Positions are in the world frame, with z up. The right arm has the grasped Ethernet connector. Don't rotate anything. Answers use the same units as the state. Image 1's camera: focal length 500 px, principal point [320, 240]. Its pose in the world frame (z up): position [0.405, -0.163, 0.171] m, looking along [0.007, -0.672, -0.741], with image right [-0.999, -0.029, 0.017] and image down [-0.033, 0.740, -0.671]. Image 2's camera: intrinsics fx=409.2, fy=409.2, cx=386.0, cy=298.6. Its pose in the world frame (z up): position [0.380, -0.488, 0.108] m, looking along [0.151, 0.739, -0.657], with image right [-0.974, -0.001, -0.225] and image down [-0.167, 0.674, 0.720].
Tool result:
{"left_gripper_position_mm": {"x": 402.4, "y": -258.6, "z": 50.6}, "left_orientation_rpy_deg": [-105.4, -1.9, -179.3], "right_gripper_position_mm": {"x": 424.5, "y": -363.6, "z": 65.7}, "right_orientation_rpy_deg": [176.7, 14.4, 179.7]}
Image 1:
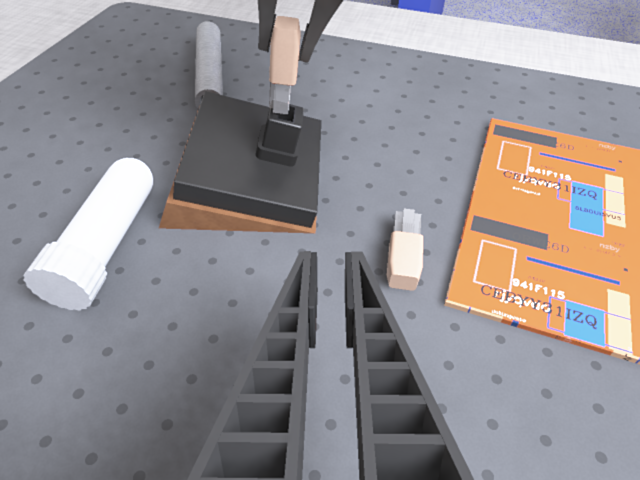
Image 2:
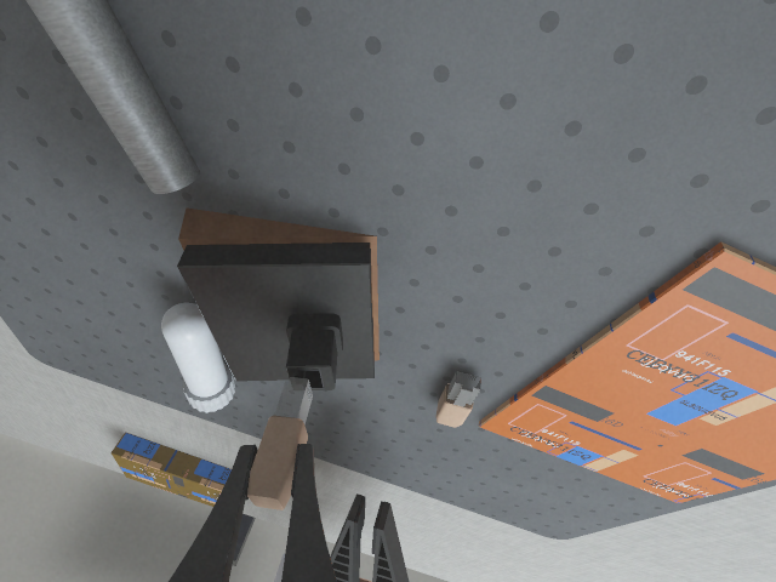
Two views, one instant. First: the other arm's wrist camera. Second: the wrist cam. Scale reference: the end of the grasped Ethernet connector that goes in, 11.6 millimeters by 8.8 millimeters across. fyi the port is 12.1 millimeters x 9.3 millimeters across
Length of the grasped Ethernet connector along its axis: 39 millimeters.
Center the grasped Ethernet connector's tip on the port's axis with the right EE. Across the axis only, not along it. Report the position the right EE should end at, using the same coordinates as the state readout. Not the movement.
{"x": 421.6, "y": -363.7, "z": 64.9}

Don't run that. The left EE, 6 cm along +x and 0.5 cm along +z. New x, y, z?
{"x": 462.4, "y": -258.6, "z": 55.6}
